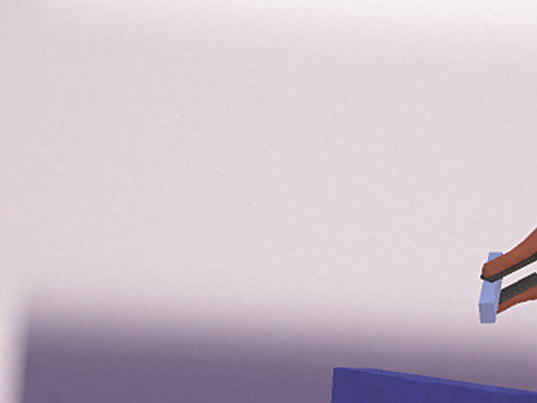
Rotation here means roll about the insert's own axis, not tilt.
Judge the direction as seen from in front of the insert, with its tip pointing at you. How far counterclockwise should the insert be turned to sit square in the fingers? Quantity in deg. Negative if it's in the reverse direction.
-4.7
